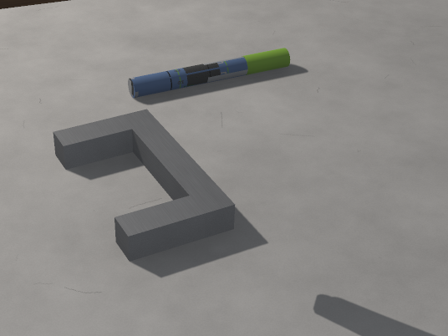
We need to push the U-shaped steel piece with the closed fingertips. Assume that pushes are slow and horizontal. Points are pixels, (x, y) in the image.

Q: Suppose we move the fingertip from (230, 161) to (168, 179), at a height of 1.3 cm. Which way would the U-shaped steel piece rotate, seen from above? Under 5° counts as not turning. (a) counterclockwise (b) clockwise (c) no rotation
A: b
